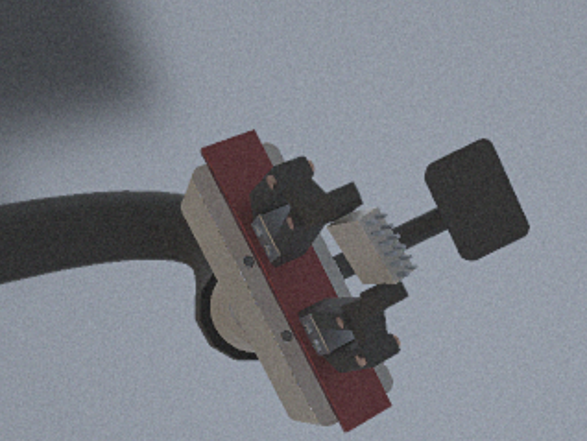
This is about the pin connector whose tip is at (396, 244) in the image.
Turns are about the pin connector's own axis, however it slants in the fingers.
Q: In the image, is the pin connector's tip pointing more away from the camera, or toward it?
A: toward
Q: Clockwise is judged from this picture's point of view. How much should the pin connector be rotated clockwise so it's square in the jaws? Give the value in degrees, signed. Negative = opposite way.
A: 10
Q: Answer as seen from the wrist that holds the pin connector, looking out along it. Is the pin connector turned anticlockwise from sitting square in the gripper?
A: no
